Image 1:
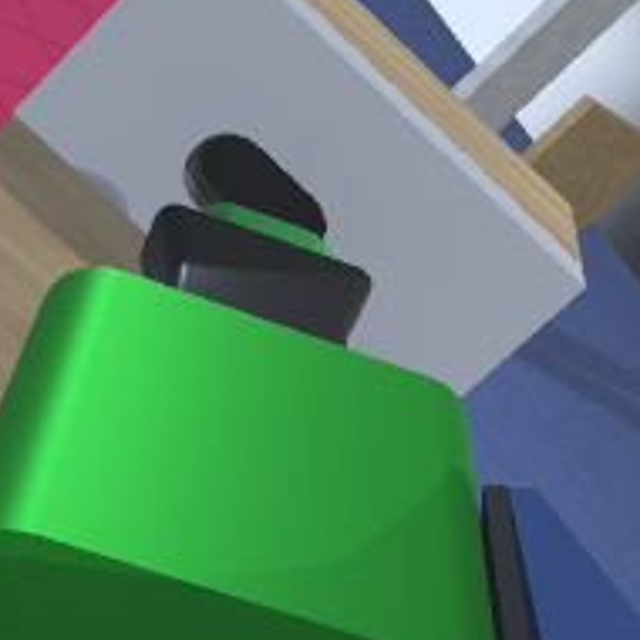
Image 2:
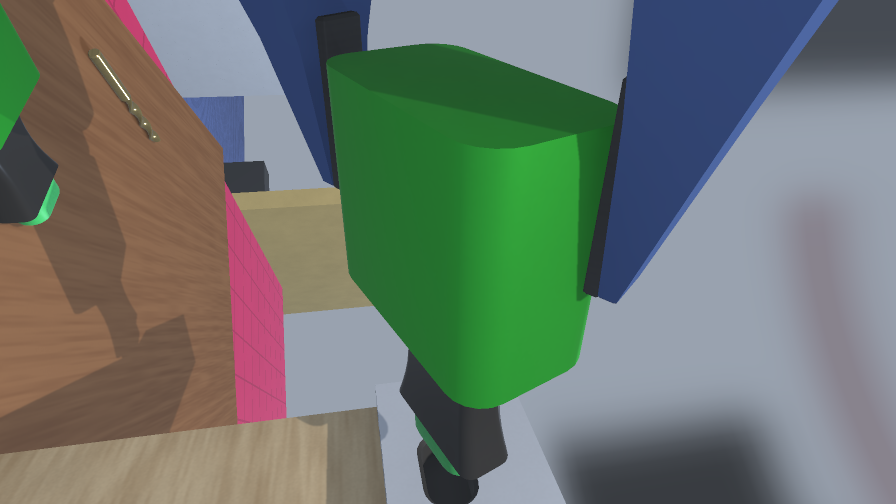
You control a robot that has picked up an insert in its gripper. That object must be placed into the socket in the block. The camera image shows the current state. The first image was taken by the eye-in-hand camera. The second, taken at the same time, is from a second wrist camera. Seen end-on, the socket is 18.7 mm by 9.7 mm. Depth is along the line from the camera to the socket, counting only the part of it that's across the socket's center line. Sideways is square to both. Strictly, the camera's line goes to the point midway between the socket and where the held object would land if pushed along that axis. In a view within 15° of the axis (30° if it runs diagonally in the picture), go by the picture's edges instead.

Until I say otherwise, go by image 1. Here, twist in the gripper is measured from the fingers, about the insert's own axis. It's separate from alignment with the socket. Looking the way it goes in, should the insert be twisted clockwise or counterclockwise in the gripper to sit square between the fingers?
It should be twisted counterclockwise in the gripper.
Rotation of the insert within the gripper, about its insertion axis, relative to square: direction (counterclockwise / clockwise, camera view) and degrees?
clockwise, 20°
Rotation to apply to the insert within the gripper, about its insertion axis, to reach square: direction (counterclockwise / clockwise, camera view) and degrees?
counterclockwise, 20°
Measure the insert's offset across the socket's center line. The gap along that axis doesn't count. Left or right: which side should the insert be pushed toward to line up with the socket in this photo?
left
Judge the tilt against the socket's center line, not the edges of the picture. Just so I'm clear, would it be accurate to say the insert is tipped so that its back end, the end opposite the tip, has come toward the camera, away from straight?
No
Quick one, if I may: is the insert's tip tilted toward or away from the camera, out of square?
Toward
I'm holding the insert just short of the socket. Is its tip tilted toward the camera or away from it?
Toward the camera.
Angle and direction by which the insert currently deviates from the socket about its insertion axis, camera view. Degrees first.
22° counterclockwise
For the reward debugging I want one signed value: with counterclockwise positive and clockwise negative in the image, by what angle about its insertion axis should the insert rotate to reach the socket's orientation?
-22°
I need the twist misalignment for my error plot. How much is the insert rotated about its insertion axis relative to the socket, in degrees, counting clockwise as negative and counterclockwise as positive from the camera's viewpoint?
22°
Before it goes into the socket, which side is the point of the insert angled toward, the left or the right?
It's angled toward the left.
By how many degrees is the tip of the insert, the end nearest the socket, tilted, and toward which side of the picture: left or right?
6° to the left
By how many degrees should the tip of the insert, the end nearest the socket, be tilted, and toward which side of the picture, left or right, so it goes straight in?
6° to the right
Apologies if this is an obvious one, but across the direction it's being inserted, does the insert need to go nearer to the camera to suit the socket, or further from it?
nearer
